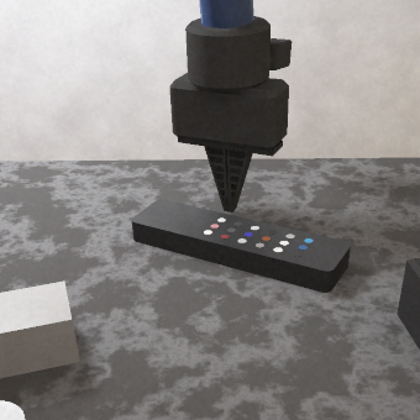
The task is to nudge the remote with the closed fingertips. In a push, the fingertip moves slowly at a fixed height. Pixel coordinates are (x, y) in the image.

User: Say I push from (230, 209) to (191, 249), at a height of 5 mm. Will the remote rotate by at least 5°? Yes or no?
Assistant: Yes
